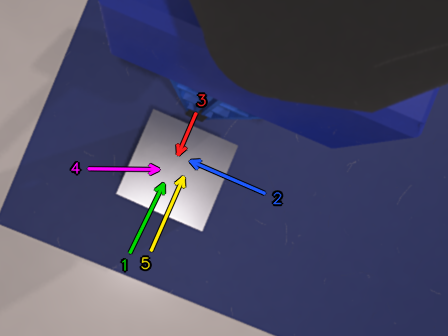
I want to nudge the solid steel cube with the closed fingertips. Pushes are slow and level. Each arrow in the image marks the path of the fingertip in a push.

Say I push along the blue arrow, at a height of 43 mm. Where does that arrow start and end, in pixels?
From [264, 193] to [191, 161]

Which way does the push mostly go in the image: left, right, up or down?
left

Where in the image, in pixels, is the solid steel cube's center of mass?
[173, 170]

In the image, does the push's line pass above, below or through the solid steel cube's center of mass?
Above it

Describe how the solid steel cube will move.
It slides, and turns counterclockwise by about 15° (seen from above).
